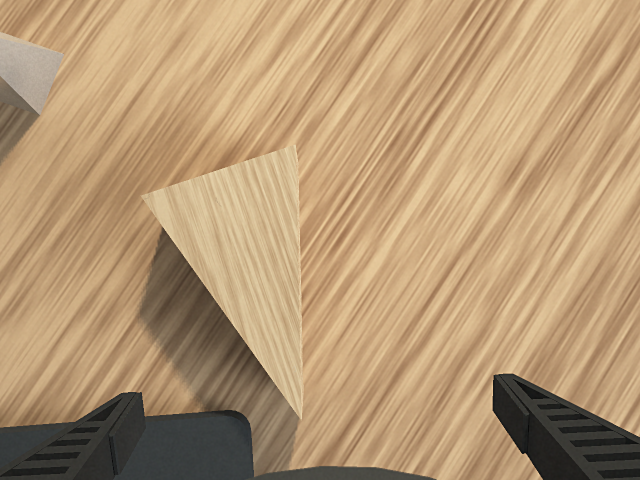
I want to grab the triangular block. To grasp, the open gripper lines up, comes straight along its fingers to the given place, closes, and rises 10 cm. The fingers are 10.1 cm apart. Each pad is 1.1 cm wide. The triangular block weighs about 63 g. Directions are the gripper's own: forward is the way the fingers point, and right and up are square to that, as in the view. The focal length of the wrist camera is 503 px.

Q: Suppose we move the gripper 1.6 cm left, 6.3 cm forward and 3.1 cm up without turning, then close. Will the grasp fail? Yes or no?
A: No
